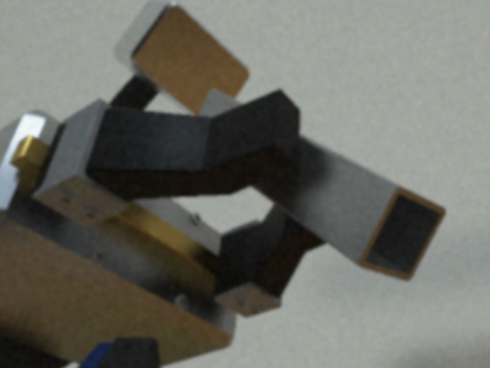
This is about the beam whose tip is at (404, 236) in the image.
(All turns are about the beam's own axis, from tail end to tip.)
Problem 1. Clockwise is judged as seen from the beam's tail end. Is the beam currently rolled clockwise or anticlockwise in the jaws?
Clockwise
